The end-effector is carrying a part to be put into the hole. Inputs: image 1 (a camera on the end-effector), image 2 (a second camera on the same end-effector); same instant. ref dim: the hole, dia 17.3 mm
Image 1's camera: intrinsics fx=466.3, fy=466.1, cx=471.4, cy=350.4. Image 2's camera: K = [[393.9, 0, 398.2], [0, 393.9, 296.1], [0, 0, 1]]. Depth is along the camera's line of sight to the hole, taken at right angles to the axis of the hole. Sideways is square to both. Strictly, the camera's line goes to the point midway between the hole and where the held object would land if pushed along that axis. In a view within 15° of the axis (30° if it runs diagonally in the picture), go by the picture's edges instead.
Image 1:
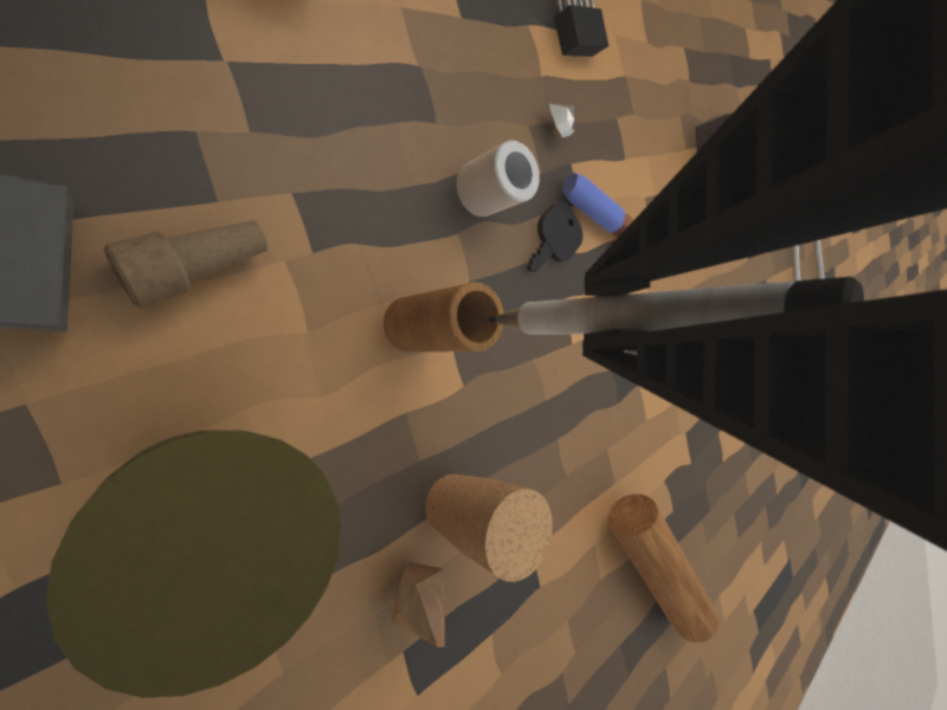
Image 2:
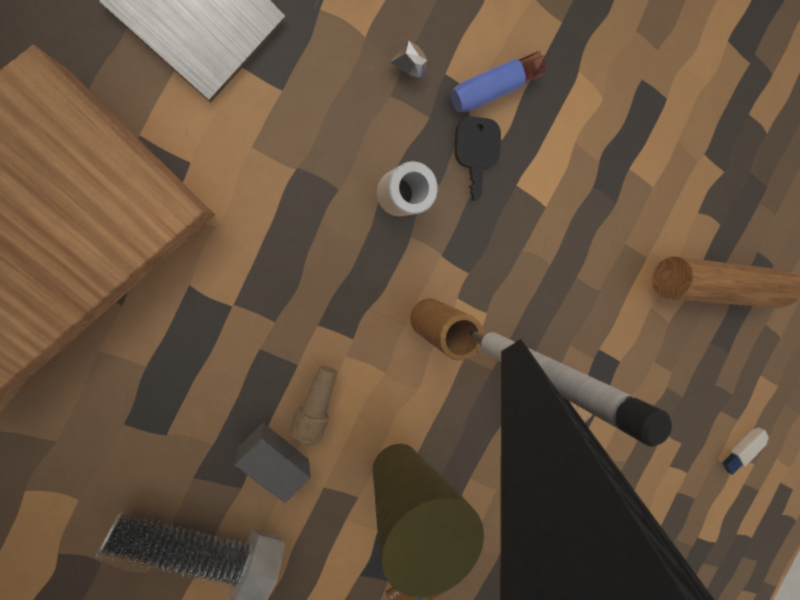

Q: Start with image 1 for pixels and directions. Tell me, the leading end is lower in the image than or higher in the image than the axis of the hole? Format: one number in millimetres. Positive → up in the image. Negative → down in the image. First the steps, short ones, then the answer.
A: Leading end at (489, 319), hole at (478, 316)
Gap along the axis ≈ 0.2 mm
Pushed straight in, it lands at (488, 319)
Its miss has a component of 4.3 px down in the image
Scale that way ≈ 3.03 px/mm
Offset = 4.3 / 3.03 = 1.4 mm
Final answer: -1.4

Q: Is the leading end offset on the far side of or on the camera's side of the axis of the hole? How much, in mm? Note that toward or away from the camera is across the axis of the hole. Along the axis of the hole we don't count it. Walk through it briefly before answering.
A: Image 1: leading end at (489, 319), hole at (478, 316)
Image 2: leading end at (470, 332), hole at (462, 337)
Let g be the gap along the axis, d the offset away from image 1's camera, and s the offset downward in image 1
s ≈ 1.4 mm
In image 1 it looks 3.4 mm out along the axis: 0.61 g + 0.79 d - 0.01 s = 3.4
In image 2 it looks -4.0 mm across the axis (down is positive): -0.99 d + 0.11 s = -4.0
Solving: g = 0.2 mm, d = 4.2 mm
Final answer: 4.2 mm to the far side

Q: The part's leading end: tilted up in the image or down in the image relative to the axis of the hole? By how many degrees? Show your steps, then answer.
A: Leading end at (489, 319)
50 mm back along its center line: (618, 314)
If it were straight, that would be at (615, 307)
The difference has a component of 7.7 px down in the image
At about 4.04 px/mm, that's 7.7 / 4.04 = 1.9 mm
Its rear end leans asin(1.9 / 50) = 2° that way, so its leading end points up in the image
Final answer: 2° up
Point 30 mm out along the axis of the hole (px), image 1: (544, 309)
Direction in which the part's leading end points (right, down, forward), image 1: [-0.61, -0.03, 0.79]
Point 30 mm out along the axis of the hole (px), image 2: (494, 356)
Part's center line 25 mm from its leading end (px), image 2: (498, 347)
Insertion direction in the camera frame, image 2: [-0.27, -0.15, 0.95]
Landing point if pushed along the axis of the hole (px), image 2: (469, 332)

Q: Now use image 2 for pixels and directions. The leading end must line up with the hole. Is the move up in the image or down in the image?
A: Down

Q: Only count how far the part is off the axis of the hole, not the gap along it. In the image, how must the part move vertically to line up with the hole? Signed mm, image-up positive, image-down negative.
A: -4.0 mm
